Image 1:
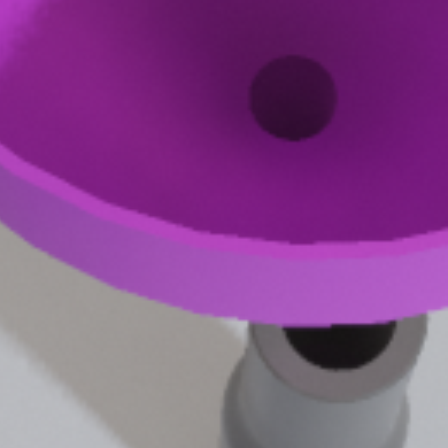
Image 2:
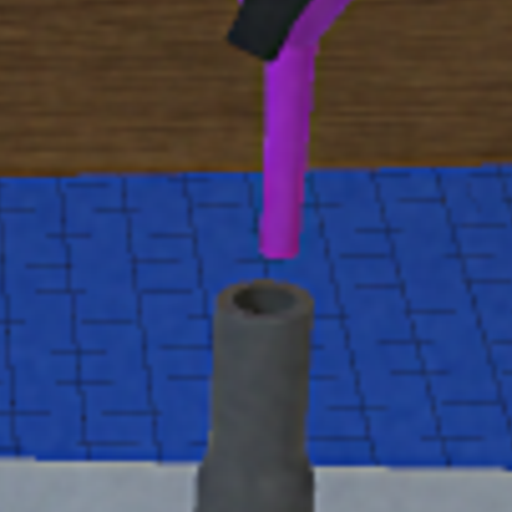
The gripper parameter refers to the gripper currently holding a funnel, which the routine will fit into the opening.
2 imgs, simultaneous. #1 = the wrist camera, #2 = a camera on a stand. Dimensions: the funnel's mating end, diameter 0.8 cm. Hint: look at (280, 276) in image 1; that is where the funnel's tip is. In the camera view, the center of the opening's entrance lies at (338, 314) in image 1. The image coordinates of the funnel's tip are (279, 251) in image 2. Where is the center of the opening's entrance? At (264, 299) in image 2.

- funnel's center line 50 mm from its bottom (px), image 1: (299, 13)
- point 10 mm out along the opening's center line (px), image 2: (267, 245)
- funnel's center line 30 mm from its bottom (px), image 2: (289, 82)
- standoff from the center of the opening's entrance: 0.64 cm
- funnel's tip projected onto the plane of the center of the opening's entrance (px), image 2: (278, 286)
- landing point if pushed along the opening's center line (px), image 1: (277, 299)
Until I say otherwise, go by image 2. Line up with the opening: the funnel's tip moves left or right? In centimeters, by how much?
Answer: left, 0.22 cm
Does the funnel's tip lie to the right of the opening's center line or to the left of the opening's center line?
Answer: right
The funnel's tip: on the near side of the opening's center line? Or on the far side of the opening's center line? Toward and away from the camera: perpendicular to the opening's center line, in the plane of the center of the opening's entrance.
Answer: far side
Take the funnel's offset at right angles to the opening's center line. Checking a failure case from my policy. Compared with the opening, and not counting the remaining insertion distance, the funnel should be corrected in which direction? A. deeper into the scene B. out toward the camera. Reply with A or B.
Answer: B
